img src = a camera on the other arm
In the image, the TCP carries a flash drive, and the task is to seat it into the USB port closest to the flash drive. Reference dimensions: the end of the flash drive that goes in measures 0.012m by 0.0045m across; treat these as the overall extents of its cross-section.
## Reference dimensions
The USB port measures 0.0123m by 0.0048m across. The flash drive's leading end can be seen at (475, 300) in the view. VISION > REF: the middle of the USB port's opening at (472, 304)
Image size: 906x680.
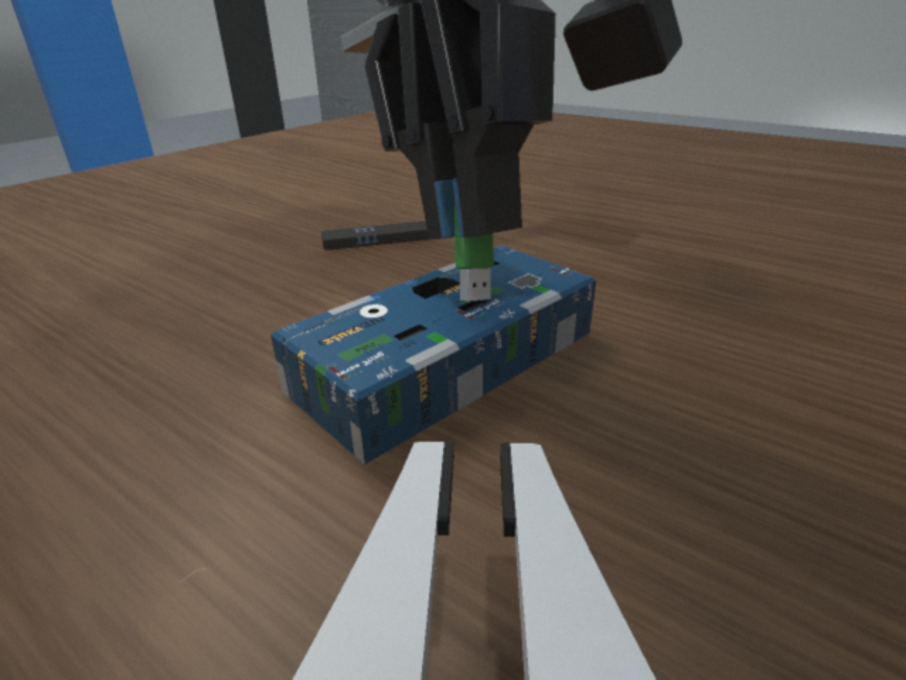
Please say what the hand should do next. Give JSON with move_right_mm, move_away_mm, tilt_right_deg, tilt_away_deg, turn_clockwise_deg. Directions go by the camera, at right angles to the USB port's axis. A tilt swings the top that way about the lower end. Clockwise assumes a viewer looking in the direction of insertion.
{"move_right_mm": -1.2, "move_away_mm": 3.7, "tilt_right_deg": 2, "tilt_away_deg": -23, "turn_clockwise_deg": 1}
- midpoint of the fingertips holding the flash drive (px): (475, 233)
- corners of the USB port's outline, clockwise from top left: (456, 307), (479, 297), (488, 301), (465, 311)
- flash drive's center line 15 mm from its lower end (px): (474, 259)
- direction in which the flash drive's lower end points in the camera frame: [0.03, 0.99, 0.14]
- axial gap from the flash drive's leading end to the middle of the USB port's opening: 3.8 mm
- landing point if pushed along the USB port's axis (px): (475, 309)
